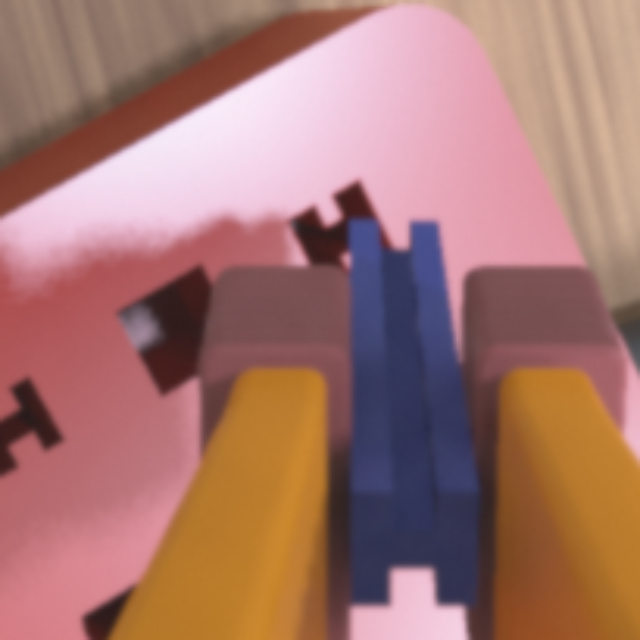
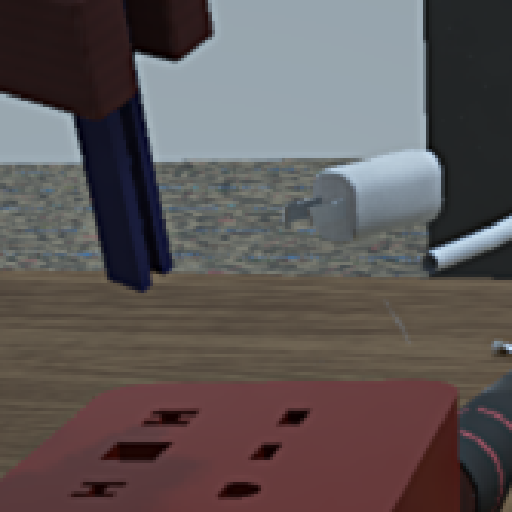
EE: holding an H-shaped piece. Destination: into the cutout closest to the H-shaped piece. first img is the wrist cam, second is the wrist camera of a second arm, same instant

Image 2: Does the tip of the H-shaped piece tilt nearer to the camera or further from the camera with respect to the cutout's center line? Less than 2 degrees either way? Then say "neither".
Further
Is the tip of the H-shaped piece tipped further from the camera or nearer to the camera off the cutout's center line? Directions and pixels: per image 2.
Further
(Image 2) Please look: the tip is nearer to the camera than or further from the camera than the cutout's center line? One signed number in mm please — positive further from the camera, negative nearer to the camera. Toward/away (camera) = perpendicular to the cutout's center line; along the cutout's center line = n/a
-2.7
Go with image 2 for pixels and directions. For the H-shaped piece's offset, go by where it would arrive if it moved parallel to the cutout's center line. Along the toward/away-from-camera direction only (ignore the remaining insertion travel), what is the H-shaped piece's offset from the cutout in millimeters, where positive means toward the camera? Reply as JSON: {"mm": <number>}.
{"mm": 2.7}
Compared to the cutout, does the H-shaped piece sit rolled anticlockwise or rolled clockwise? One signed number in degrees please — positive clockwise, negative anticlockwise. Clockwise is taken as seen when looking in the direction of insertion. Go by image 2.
26
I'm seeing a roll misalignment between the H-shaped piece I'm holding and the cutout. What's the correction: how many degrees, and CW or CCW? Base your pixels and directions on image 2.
26° CCW
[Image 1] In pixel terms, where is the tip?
[393, 262]
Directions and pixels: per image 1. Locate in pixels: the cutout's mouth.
[342, 237]
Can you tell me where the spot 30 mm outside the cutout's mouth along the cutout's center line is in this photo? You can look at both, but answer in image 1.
[442, 263]
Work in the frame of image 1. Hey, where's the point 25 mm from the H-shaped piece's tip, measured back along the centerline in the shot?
[400, 350]
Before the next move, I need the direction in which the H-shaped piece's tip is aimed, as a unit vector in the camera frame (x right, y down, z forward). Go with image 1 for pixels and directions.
[0.00, -0.31, 0.95]
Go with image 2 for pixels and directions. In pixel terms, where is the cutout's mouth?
[169, 417]
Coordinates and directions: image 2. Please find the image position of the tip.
[140, 274]
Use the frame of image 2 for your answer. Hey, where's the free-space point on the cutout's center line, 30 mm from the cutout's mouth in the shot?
[154, 254]
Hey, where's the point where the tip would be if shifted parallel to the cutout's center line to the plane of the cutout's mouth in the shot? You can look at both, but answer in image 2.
[155, 423]
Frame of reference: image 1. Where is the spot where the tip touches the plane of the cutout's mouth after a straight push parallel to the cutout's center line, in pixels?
[308, 239]
